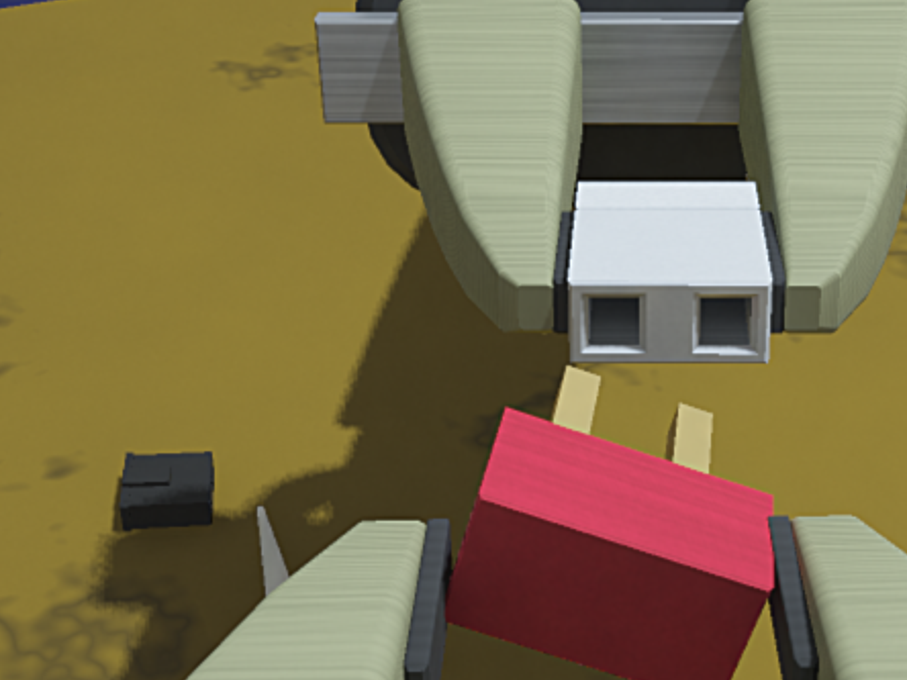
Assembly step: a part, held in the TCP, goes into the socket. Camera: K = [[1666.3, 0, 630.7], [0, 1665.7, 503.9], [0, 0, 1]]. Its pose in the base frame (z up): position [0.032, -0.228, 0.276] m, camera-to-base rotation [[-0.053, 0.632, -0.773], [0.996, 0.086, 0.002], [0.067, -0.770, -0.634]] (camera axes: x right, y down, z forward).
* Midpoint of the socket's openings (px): [669, 323]
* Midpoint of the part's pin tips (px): [634, 404]
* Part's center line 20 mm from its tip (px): [619, 501]
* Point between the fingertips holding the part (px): [608, 547]
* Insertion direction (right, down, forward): [0.01, -0.49, 0.87]
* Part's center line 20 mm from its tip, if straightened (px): [633, 500]
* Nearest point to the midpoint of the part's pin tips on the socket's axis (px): [671, 372]
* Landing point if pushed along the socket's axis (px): [635, 354]
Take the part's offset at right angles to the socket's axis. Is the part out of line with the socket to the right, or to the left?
left
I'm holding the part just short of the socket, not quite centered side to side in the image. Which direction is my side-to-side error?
Leftward.
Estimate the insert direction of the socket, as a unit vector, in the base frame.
[-0.98, -0.03, -0.17]
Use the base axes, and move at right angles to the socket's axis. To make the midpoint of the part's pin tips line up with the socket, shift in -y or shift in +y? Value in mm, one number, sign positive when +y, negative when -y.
3.4
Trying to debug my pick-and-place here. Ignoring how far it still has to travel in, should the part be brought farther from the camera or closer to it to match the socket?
Closer
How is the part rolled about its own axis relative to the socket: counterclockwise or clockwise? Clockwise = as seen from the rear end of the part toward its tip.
Clockwise
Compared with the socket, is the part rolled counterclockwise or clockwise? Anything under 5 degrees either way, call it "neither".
Clockwise
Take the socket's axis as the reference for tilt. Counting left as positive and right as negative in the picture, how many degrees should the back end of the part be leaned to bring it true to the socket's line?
-4°
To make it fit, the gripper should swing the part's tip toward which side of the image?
Left
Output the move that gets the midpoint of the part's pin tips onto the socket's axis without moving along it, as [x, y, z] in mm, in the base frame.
[-0.8, 3.4, 3.8]
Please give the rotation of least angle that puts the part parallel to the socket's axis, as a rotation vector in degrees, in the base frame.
[-1, -1, 4]
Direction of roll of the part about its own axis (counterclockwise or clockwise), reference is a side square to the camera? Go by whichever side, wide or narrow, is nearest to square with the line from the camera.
Clockwise
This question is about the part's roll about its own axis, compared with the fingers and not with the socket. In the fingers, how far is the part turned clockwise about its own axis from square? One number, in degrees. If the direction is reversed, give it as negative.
18
